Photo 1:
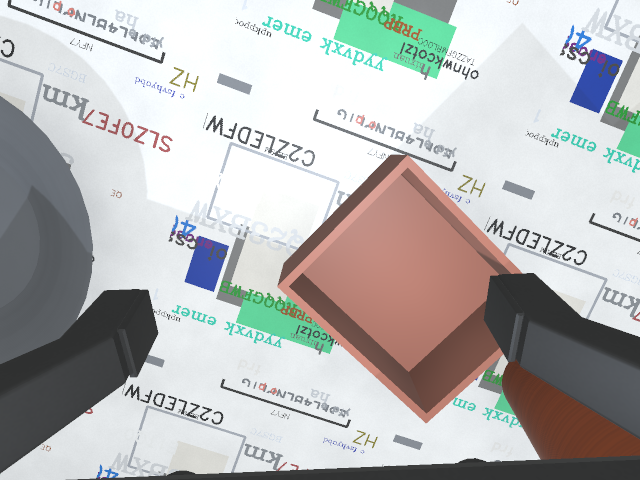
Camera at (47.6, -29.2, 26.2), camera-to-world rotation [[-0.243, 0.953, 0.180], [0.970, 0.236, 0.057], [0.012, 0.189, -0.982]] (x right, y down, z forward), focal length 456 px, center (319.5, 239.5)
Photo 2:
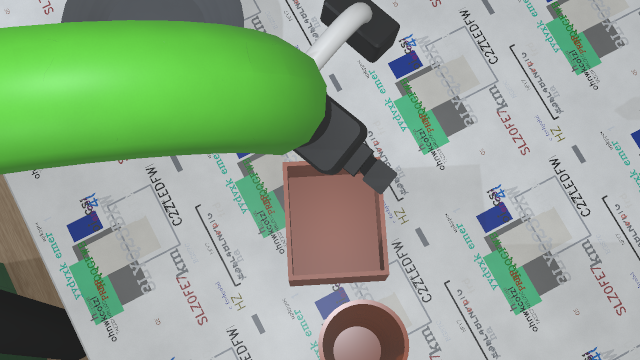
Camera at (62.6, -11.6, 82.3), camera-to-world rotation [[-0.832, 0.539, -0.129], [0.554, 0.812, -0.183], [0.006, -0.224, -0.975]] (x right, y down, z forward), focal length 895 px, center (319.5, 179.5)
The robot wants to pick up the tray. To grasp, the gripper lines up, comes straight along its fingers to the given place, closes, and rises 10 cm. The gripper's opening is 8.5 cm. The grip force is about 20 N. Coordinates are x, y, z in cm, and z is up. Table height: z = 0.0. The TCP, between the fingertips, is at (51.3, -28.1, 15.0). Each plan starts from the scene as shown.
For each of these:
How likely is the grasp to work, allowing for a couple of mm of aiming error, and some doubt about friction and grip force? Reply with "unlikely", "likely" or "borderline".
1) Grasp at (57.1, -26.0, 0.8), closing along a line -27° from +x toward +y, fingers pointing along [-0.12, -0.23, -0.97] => likely
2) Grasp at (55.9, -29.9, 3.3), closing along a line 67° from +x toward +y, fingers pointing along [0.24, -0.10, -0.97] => unlikely
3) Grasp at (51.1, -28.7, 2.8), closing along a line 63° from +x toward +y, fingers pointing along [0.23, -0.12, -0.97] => likely
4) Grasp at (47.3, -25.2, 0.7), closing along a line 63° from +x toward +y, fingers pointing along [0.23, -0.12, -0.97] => unlikely
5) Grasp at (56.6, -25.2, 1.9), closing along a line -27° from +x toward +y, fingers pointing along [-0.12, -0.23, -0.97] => likely
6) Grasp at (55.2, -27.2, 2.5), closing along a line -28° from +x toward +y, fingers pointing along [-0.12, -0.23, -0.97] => likely
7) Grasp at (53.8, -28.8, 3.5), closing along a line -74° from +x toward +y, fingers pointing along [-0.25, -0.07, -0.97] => likely
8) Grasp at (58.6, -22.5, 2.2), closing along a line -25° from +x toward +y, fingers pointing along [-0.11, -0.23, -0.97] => likely
